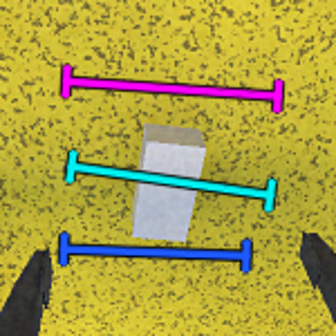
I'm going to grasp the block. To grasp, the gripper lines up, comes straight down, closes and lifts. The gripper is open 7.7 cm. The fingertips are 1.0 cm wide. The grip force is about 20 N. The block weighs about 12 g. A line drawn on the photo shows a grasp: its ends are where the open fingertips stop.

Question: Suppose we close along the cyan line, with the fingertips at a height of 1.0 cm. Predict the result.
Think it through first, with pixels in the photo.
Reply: Open fingertips: (71, 166) and (270, 195)
Way in: clear.
The fingers overlap it by 0.6 cm from their tips.
Width at the pads: 2.0 cm
Once gripped, the pads press on it head-on.
Weight: about 12 g
Center of mass: (165, 183), 0.3 cm horizontally from the middle of where it's gripped
The pads can hold that.
Answer: It's held firmly, and lifts cleanly.
